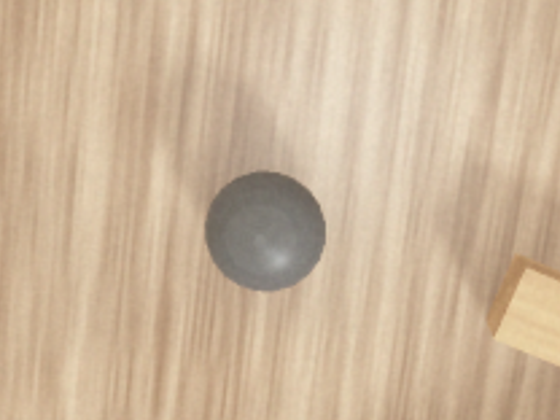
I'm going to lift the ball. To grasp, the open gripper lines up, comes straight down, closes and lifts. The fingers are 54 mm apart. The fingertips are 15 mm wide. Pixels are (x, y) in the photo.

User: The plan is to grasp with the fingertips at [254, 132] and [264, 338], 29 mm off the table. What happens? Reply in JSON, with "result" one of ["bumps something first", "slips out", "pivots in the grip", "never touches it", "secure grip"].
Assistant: {"result": "slips out"}
